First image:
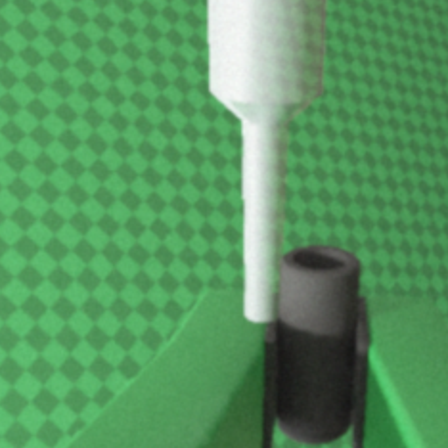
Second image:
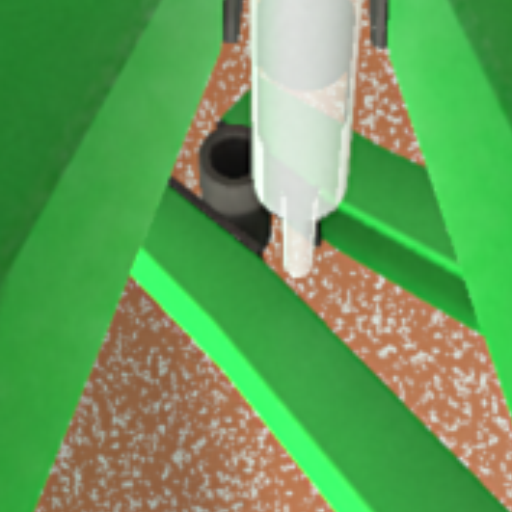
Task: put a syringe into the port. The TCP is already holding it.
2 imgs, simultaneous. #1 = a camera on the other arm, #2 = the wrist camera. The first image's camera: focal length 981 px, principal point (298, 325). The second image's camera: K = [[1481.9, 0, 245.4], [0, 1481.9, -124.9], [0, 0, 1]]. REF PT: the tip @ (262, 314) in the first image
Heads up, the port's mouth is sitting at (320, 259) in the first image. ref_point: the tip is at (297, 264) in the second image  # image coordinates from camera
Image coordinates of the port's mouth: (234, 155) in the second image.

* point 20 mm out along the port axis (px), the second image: (231, 81)

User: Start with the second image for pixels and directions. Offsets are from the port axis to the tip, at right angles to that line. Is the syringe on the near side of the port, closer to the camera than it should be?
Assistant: Yes

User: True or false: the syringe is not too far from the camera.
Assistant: True
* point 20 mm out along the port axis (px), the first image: (327, 99)
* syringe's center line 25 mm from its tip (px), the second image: (300, 176)
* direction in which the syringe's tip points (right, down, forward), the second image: [0.01, 0.62, 0.79]
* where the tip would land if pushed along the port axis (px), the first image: (262, 315)
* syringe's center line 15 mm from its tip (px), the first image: (265, 183)
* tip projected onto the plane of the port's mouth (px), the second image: (297, 264)
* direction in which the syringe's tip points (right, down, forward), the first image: [-0.03, 0.89, 0.45]
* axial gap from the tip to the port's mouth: 0.02 cm
